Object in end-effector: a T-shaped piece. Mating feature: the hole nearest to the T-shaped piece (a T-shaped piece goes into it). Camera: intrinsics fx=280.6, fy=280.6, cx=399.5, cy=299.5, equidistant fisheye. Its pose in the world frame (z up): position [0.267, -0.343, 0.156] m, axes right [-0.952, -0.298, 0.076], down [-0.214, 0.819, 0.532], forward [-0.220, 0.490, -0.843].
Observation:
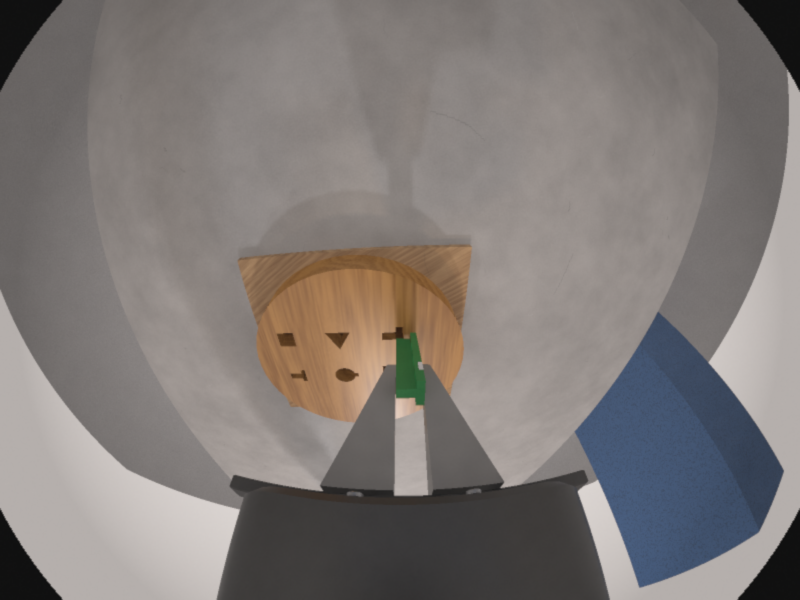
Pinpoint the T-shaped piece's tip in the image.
[405, 341]
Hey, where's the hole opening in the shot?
[393, 336]
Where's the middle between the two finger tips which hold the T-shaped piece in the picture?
[408, 367]
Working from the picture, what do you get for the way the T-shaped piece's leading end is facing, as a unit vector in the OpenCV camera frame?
[-0.01, -0.23, 0.97]
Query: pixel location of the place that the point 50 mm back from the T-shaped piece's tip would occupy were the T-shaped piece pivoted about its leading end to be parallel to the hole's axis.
[415, 408]
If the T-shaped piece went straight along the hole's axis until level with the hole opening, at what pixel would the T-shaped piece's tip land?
[405, 339]
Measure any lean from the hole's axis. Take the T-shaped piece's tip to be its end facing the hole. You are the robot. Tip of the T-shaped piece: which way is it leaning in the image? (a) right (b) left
a
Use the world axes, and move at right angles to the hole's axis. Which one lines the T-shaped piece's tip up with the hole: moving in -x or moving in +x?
+x
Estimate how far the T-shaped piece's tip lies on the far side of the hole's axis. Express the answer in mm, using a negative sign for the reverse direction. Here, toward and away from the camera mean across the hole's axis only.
3.6
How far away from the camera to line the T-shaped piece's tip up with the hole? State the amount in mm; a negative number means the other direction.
-3.6
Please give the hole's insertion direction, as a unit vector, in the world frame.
[0.00, 0.00, -1.00]
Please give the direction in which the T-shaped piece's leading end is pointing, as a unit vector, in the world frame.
[-0.15, 0.30, -0.94]
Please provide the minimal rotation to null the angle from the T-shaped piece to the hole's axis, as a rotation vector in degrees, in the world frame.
[-17, -9, 0]
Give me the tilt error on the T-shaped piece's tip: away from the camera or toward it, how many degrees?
Away from the camera, 19°
